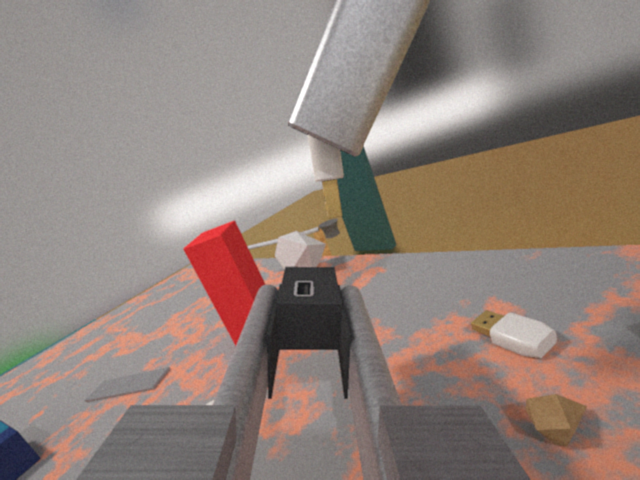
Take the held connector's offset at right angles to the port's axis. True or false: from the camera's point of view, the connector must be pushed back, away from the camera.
True
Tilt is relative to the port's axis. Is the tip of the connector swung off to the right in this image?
Yes.
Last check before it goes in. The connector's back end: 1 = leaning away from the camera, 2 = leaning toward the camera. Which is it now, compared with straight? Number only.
1
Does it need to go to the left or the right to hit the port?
left
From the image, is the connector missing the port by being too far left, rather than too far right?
No
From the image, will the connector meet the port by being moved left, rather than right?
Yes
